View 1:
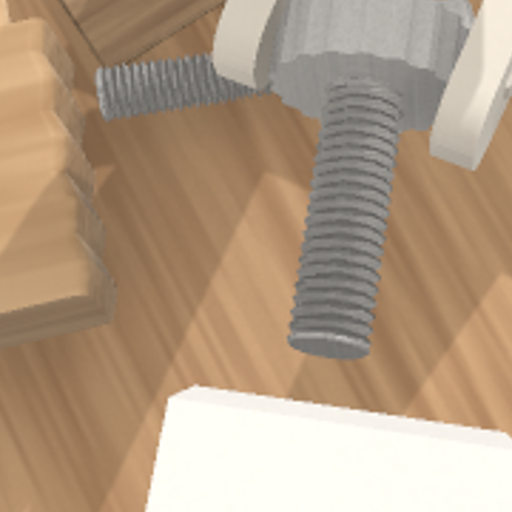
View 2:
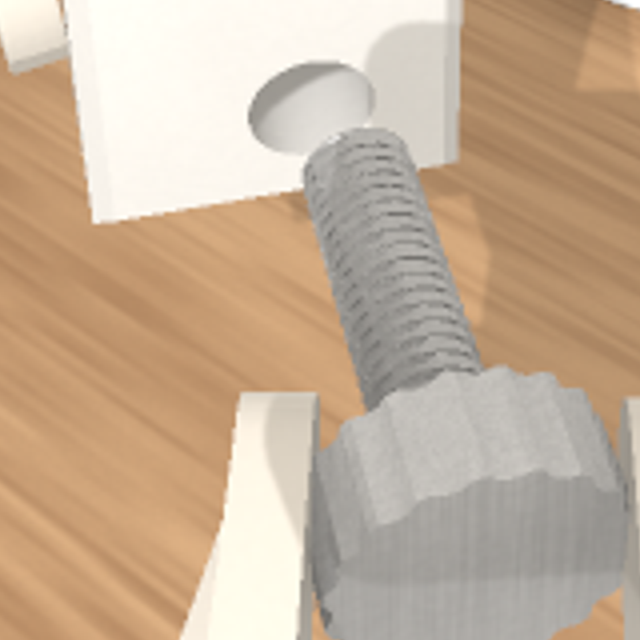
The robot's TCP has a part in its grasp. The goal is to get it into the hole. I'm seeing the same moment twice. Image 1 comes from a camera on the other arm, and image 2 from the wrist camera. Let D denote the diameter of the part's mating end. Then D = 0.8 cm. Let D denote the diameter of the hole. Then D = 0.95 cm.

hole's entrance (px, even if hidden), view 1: (331, 444)
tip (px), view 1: (327, 348)
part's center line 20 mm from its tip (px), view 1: (357, 148)
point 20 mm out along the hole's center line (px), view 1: (364, 238)
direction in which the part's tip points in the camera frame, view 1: [-0.15, 0.93, -0.34]
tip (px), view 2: (355, 165)
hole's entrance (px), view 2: (311, 108)
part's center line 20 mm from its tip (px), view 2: (427, 396)
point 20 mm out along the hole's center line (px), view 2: (369, 321)
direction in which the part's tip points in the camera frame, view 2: [-0.25, -0.59, 0.77]
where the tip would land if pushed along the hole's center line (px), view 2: (331, 83)
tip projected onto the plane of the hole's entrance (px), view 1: (312, 437)

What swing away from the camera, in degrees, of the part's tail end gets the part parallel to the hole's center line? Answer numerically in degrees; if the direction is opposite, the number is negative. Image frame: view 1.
0

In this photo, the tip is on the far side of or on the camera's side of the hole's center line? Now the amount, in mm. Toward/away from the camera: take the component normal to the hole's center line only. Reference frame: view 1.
2 mm to the camera's side

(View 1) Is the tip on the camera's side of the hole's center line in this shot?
yes

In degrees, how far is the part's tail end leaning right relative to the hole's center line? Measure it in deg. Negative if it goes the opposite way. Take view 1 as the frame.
-1

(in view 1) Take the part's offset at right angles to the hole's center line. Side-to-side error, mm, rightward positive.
-2 mm

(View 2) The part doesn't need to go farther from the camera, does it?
Yes, it does.
